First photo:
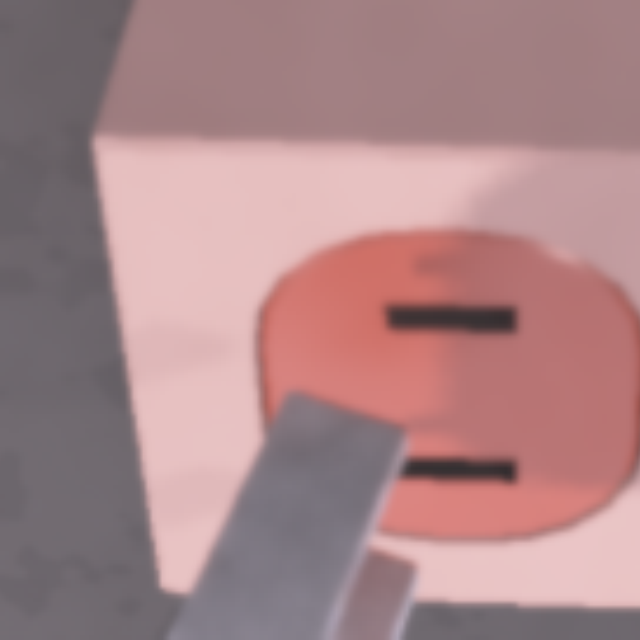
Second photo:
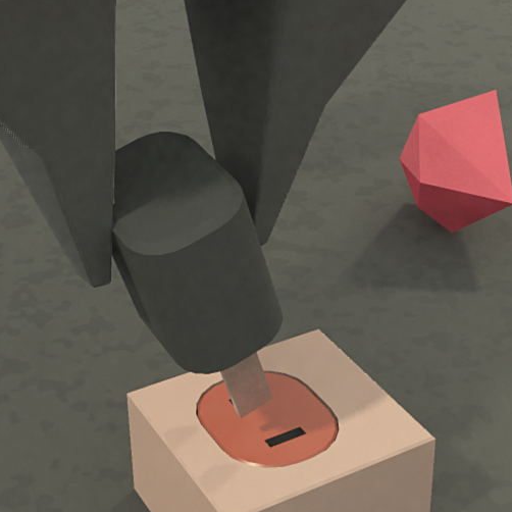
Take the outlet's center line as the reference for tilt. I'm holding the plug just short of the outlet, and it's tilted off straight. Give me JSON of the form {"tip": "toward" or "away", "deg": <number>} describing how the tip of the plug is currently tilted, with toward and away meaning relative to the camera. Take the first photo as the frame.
{"tip": "toward", "deg": 6}
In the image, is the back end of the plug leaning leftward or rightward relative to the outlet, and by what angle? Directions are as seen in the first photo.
Leftward, 17°
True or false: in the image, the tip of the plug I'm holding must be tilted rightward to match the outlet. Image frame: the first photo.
False
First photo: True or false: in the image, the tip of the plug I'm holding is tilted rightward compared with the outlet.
True
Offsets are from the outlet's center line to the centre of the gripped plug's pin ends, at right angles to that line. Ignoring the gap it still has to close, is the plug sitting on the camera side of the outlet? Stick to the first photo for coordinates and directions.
Yes
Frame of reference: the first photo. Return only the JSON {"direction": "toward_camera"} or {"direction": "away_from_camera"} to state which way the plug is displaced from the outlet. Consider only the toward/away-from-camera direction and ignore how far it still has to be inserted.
{"direction": "toward_camera"}
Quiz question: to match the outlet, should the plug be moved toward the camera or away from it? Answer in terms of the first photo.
Away from it
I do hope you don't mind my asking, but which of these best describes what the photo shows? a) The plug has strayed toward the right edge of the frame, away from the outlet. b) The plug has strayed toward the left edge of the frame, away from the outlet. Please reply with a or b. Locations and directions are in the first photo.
b
